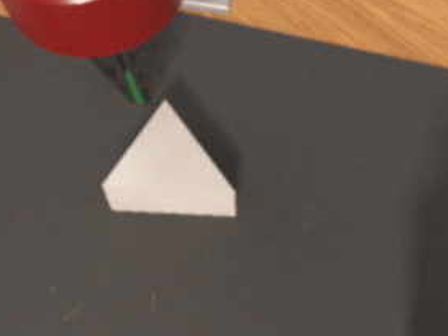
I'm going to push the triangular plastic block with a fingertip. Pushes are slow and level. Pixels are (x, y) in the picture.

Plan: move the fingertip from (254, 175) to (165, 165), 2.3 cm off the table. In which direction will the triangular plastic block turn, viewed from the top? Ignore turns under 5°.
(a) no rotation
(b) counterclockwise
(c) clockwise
c
